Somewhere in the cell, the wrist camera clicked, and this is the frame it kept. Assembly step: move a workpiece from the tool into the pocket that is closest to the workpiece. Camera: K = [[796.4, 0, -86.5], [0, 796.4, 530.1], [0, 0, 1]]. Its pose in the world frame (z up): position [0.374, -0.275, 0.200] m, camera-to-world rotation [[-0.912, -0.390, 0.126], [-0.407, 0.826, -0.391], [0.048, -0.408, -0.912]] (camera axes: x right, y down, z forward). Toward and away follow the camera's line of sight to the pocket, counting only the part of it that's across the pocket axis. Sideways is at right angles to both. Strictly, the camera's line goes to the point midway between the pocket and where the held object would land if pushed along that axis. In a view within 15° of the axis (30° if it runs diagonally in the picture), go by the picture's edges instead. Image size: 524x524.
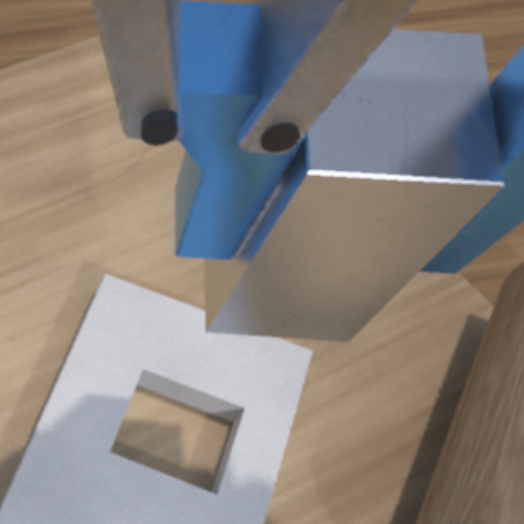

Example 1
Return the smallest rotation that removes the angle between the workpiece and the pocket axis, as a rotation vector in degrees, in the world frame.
[8, 0, 0]
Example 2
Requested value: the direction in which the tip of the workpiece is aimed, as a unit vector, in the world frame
[0.00, -0.15, -0.99]
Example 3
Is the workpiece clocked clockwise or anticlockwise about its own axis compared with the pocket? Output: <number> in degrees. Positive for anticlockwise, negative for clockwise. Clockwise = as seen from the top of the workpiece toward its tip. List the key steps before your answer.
Across its tip, its midline runs from (203, 272) to (343, 281)
Matched to the pocket, that would run from (207, 253) to (340, 301)
So it's rolled about 19° anticlockwise
So: 19
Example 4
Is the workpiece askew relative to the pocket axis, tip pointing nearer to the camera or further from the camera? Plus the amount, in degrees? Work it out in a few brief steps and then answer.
Tip at (273, 277)
30 mm back along its center line: (358, 157)
If it were straight, that would be at (365, 137)
The difference has a component of 19.5 px nearer to the camera
At about 4.54 px/mm, that's 19.5 / 4.54 = 4.3 mm
Its top leans asin(4.3 / 30) = 8° that way, so its tip points further from the camera
So: 8° further
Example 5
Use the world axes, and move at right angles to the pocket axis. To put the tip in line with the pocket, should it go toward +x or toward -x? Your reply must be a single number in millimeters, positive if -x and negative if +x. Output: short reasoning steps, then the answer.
Move to the right ≈ 1.1 mm, along [-0.98, 0.19, 0.00]
Move further from the camera ≈ -2.2 mm, along [-0.19, -0.98, 0.00]
x: 1.1 × -0.98 + -2.2 × -0.19 = -0.7 mm
So: 0.7
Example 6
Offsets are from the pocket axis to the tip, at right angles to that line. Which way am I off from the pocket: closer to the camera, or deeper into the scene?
Deeper into the scene.
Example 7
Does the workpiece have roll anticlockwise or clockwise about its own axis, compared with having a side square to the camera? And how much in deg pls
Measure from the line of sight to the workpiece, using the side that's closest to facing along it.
32° anticlockwise
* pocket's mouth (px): (178, 429)
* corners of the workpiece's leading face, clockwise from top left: (202, 214), (338, 223), (347, 343), (204, 333)
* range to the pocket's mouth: 20.2 cm
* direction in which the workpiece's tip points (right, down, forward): [0.01, 0.28, 0.96]
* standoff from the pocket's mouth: 49.5 mm
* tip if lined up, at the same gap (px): (273, 287)
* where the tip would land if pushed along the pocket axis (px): (178, 420)
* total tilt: 8°
